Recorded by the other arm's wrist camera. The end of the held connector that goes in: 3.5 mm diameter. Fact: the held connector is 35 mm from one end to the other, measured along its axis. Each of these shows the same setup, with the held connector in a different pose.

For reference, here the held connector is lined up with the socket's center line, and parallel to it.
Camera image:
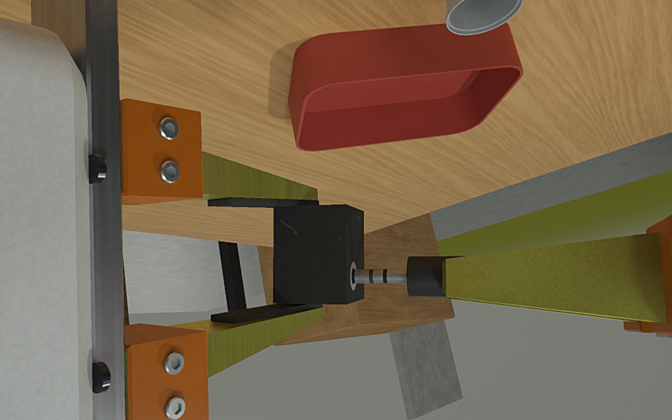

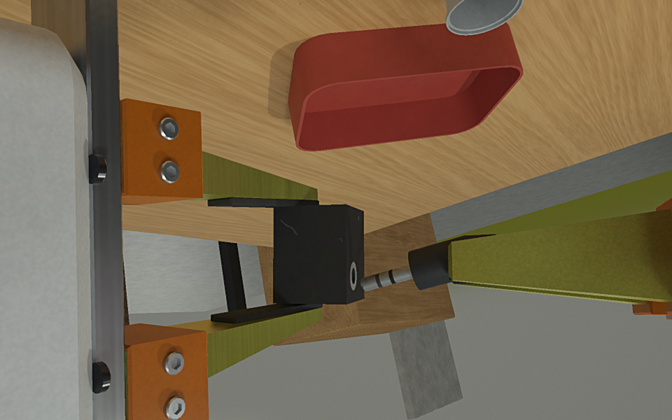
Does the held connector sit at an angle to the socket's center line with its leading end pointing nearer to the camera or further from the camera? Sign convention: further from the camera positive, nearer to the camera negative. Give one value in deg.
+6.4
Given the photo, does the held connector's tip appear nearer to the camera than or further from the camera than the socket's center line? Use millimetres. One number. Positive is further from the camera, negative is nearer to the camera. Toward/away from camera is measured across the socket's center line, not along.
-0.1
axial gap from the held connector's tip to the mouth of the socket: 2.4 mm

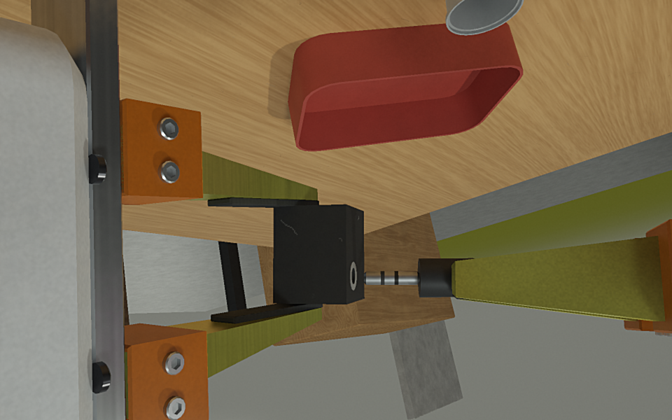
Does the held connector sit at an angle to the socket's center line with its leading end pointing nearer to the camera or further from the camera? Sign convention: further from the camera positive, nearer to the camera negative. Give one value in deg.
-10.8
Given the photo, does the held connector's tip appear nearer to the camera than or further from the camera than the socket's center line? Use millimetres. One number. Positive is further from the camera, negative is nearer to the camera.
+2.7
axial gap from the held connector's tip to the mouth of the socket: 2.2 mm

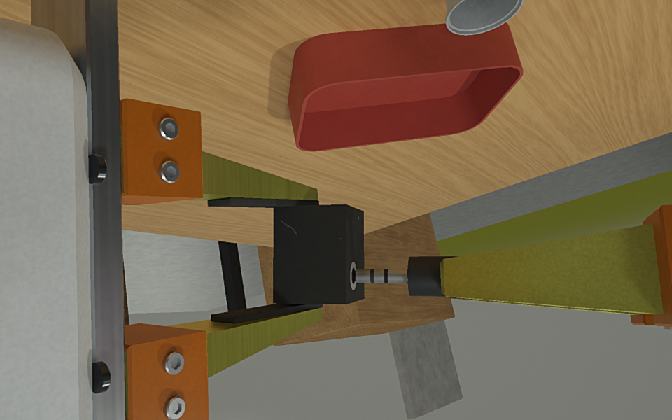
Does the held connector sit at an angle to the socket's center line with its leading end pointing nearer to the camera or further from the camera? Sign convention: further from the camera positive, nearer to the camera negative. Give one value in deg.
-1.0
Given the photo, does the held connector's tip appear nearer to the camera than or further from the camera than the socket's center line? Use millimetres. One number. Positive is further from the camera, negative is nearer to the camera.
+1.1
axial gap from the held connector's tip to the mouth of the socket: 0.2 mm

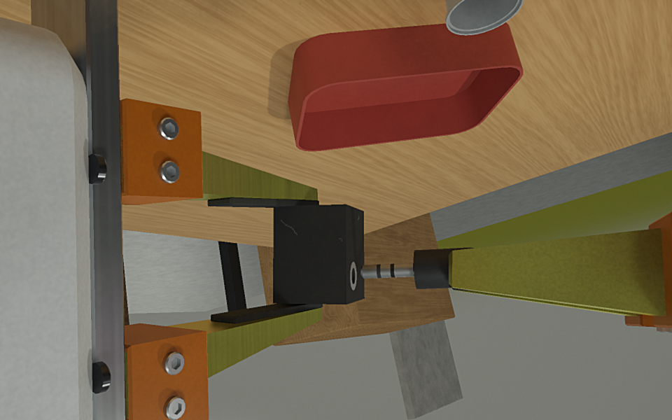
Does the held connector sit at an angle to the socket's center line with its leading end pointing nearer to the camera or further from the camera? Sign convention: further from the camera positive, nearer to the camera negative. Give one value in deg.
-0.8
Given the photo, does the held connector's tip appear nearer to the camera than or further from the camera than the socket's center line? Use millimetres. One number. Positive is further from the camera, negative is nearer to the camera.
+3.6
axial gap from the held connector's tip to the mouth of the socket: 1.4 mm

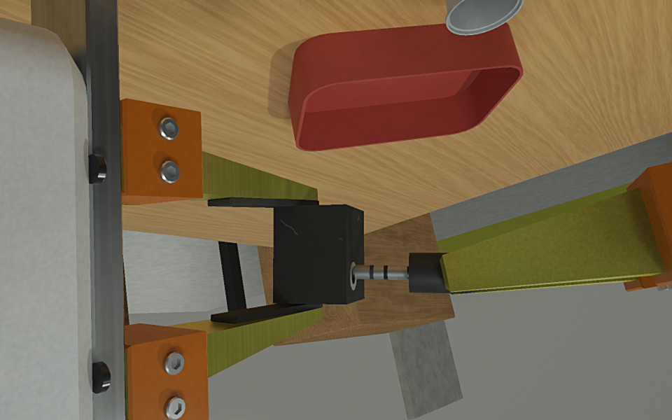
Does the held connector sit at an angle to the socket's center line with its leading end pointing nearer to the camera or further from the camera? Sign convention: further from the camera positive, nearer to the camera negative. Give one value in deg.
-4.9
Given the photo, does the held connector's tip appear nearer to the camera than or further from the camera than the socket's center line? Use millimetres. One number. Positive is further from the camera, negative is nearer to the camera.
-0.8
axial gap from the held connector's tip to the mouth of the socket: 0.3 mm
